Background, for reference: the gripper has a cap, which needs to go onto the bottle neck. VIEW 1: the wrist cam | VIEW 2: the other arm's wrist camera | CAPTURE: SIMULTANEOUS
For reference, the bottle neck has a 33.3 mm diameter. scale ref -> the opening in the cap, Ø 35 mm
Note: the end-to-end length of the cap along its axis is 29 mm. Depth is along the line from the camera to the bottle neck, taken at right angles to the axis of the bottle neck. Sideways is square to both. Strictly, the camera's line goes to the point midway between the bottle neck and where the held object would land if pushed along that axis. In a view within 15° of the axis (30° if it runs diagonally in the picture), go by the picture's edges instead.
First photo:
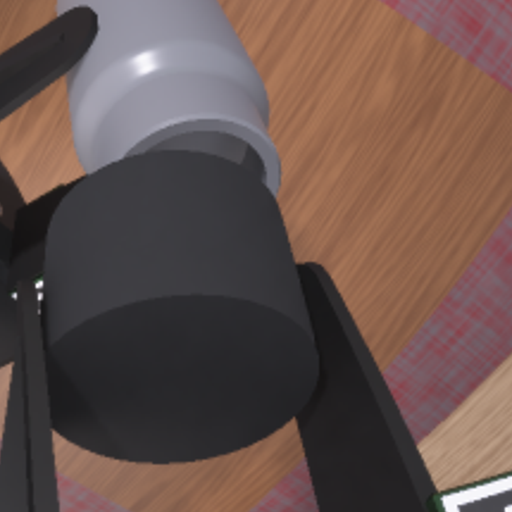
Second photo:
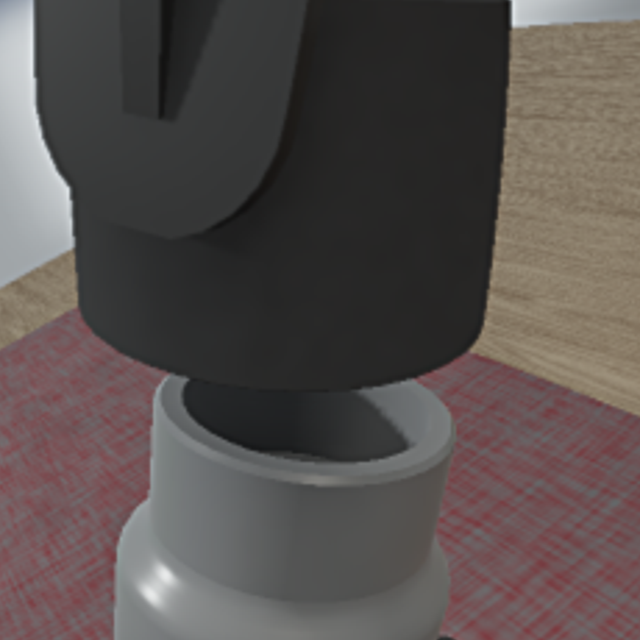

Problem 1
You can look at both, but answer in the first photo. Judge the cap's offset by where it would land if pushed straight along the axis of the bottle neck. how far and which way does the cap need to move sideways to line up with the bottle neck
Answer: 7 mm right
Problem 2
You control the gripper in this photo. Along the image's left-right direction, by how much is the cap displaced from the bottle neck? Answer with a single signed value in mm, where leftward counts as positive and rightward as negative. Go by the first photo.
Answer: +7 mm
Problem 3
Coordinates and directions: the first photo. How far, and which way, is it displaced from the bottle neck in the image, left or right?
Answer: 7 mm left
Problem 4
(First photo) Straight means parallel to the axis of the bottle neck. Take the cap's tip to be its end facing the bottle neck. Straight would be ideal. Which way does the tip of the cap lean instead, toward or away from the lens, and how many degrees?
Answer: Away from the lens, 2.0°
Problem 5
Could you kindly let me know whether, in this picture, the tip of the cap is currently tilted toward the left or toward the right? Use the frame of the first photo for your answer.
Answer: The tip is tilted toward the right.
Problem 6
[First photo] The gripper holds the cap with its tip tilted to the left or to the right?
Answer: The tip is tilted to the right.
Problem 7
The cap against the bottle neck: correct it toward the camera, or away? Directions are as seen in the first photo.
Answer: away
